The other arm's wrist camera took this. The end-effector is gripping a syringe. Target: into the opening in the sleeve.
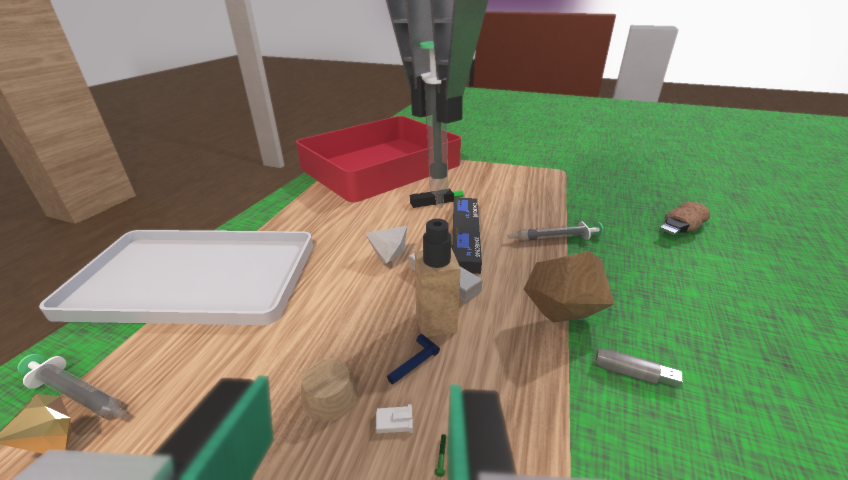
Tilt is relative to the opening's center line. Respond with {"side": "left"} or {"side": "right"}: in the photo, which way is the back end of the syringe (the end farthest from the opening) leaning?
{"side": "left"}

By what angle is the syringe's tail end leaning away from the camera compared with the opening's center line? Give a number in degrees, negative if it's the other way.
-1

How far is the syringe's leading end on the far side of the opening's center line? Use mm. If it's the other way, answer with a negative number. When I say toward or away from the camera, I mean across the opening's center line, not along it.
2.3

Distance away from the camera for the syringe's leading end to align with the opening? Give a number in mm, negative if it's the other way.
-2.3

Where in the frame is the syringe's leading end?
(439, 206)

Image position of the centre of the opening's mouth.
(437, 223)

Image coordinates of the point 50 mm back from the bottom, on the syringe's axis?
(436, 125)

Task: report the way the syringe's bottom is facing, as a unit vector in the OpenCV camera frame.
[0.06, 0.83, 0.56]

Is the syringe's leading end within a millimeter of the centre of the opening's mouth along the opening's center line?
no

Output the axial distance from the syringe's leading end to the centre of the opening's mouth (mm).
10.8 mm

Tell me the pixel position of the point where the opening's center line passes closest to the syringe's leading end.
(437, 208)
